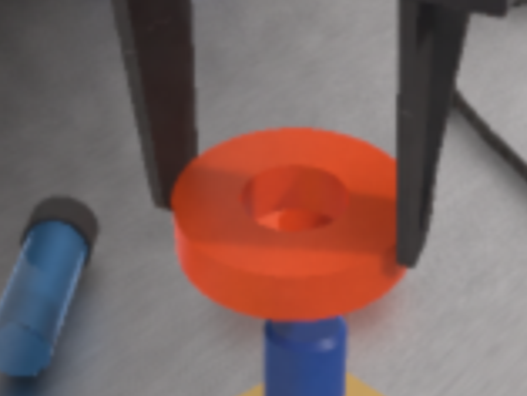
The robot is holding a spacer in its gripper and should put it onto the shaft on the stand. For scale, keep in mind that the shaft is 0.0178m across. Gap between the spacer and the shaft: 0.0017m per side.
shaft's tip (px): (305, 322)
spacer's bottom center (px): (296, 242)
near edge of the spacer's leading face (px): (295, 322)
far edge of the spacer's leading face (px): (297, 171)
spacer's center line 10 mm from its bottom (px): (295, 202)
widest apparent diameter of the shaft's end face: 70 px
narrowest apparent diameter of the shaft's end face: 38 px
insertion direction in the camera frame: [-0.07, 0.83, 0.56]
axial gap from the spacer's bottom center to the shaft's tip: 19.0 mm
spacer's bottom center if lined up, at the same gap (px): (307, 244)
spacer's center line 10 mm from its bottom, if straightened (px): (297, 197)
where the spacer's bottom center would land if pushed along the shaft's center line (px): (295, 320)
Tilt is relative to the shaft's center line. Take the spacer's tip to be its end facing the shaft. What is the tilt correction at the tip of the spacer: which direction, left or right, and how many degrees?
Left, 1.8°
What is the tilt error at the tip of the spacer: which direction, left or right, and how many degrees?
Right, 1.8°
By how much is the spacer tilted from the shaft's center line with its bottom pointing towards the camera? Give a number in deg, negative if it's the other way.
-9.6
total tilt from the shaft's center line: 9.8°
